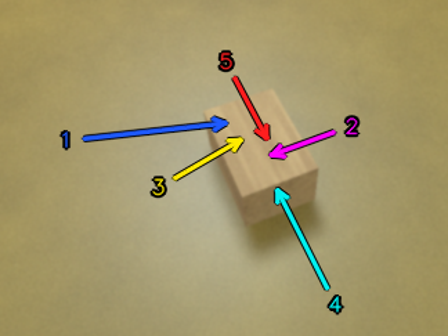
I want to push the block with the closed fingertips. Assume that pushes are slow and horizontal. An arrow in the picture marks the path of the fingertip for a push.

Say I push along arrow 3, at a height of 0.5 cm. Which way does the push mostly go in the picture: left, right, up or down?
right

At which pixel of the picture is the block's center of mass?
(259, 155)

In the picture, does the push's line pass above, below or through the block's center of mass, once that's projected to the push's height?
Above it

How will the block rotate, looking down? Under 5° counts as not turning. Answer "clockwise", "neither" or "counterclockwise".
clockwise
